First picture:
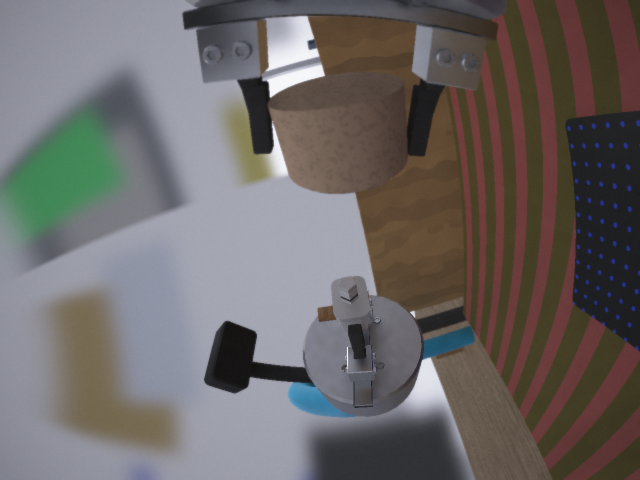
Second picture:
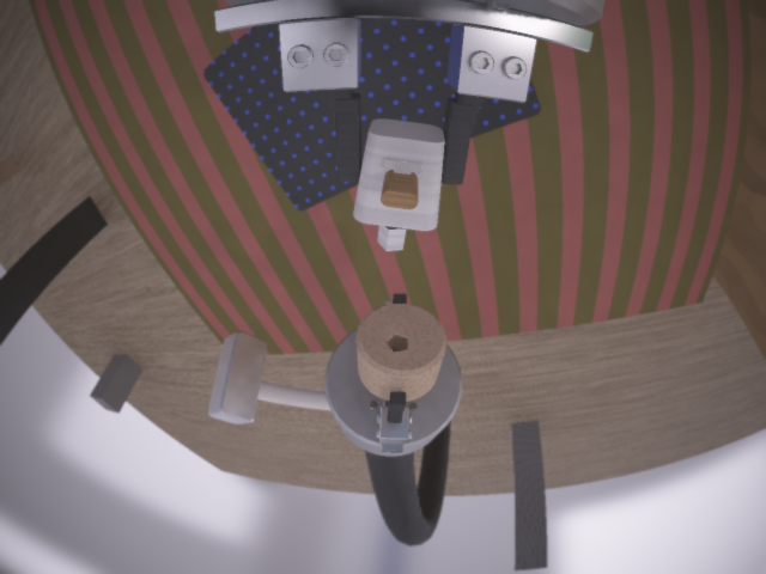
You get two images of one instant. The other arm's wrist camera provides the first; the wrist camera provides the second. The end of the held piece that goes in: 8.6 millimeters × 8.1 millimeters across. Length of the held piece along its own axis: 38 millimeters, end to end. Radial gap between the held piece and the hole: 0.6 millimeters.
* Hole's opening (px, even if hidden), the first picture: (334, 166)
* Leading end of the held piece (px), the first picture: (346, 282)
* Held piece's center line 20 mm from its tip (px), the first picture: (351, 303)
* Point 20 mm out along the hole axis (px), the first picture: (343, 211)
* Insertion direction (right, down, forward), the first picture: [-0.19, -0.71, -0.68]
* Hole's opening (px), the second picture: (398, 342)
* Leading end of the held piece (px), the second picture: (391, 243)
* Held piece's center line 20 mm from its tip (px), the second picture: (399, 188)
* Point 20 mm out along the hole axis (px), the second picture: (400, 313)
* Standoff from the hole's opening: 58.0 mm
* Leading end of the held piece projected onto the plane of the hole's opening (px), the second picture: (385, 348)
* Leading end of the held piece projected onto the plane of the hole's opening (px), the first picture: (324, 176)
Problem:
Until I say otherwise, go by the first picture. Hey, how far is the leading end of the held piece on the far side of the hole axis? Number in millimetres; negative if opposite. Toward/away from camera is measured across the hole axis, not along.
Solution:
-5.1
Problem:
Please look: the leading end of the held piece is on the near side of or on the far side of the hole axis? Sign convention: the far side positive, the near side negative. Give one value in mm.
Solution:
-5.1
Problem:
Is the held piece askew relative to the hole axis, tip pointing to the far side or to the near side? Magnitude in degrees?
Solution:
4° to the near side
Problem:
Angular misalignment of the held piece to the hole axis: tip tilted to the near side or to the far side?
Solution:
Near side
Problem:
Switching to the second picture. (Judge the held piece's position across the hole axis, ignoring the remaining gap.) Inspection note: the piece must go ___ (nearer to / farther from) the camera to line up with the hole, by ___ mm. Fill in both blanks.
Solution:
Farther from, 4.0 mm
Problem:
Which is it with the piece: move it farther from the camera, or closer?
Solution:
Move it farther from the camera, 4.0 mm.
